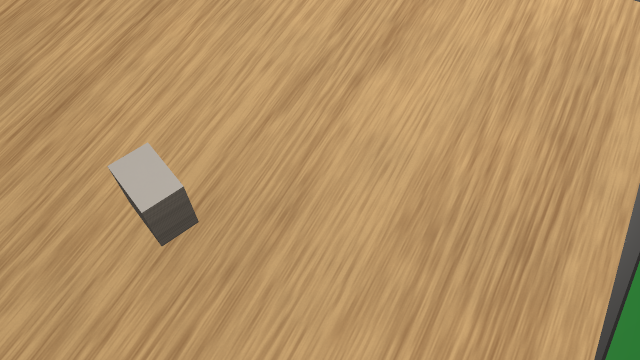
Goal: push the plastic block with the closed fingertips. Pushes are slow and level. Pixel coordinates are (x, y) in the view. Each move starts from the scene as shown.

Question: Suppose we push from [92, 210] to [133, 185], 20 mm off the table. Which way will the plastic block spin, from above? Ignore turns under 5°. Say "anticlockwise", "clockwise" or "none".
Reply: clockwise

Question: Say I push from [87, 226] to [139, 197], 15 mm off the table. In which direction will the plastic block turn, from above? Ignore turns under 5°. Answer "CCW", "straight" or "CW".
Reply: CW

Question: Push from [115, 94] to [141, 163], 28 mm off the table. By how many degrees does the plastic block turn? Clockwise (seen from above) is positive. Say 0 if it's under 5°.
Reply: 0

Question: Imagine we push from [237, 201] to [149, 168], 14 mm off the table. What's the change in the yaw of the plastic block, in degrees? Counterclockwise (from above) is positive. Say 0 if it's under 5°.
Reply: 22

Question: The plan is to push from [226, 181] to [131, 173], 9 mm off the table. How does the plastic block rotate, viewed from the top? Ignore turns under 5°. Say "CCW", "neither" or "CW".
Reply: CCW

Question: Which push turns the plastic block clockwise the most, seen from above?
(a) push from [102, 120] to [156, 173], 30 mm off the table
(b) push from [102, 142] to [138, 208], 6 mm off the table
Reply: (a)
